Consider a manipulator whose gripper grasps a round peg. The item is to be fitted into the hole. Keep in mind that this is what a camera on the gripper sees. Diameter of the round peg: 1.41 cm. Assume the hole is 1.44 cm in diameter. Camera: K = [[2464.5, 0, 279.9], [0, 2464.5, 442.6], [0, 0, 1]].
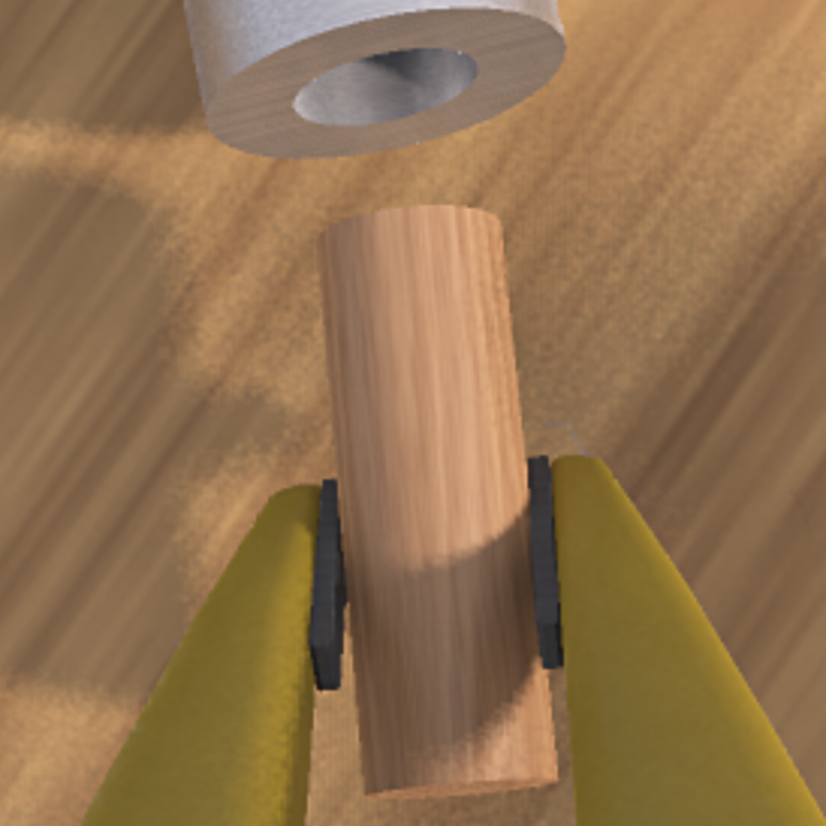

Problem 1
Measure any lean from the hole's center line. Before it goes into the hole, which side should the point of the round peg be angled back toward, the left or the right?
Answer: It should be angled back toward the left.
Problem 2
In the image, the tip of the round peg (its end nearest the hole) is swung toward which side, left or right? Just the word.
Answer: right
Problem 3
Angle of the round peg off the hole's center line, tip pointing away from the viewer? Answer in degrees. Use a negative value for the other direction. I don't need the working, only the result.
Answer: -1
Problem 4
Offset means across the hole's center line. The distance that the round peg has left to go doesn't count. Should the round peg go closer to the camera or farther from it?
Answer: Closer
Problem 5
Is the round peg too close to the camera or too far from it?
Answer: Too far
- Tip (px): (408, 234)
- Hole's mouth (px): (386, 88)
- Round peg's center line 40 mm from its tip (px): (458, 761)
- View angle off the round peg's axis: 73°
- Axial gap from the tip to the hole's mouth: 11.3 mm
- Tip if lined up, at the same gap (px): (414, 226)
